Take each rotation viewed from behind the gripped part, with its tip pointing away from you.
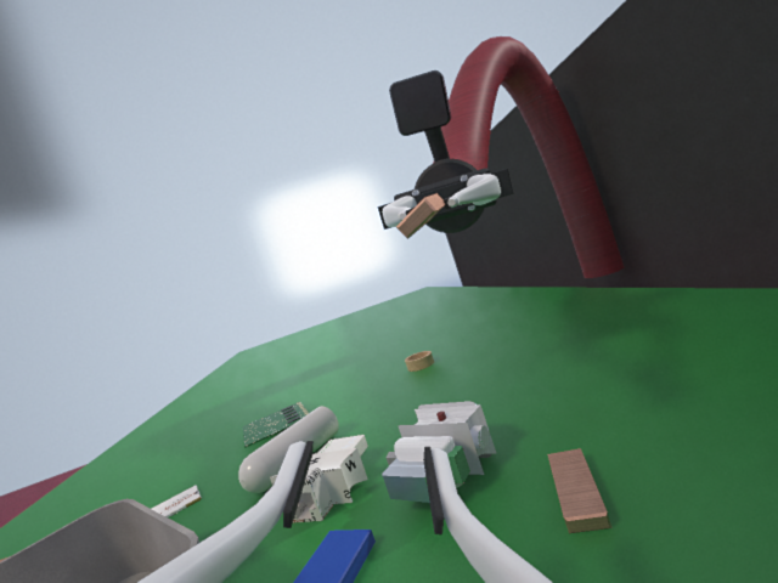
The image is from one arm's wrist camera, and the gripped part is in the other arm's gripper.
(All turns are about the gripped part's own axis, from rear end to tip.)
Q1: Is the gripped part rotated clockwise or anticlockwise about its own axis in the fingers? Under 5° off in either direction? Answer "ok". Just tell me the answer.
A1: Clockwise

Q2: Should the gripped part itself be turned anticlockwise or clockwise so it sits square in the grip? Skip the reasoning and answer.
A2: Anticlockwise
